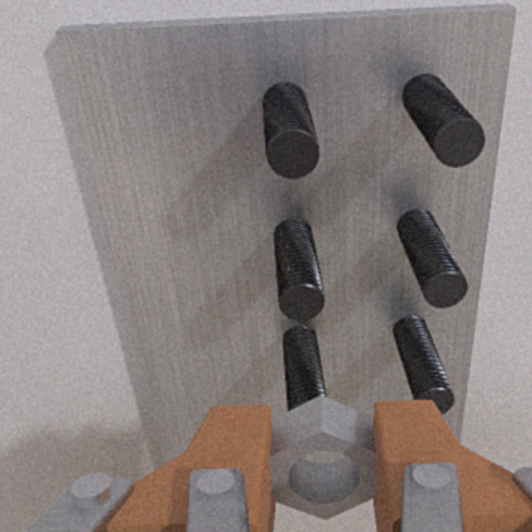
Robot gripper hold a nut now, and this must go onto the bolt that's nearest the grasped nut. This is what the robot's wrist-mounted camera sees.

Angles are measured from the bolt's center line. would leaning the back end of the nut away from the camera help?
yes
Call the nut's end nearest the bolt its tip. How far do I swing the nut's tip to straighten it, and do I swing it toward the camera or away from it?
6°, toward the camera
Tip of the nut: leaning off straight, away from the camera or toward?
Away
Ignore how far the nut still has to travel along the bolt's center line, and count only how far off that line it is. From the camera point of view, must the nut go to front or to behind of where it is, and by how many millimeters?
To front, 2.9 mm
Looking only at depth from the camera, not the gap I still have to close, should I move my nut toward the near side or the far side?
Toward the near side.
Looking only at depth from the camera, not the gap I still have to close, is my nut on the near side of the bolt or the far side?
It's on the far side.
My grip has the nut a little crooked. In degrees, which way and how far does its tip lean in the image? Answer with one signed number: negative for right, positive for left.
-5°
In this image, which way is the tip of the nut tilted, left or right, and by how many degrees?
Right, 5 degrees
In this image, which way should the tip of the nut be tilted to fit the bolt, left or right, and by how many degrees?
Left, 5 degrees
